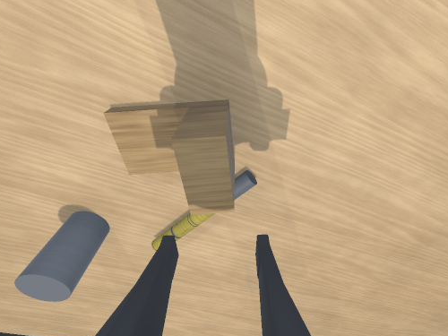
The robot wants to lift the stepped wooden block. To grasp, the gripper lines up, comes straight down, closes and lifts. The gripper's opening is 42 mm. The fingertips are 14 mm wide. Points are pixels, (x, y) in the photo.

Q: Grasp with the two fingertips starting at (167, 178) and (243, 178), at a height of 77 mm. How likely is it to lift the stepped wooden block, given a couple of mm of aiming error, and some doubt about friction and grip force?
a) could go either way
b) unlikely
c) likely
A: b
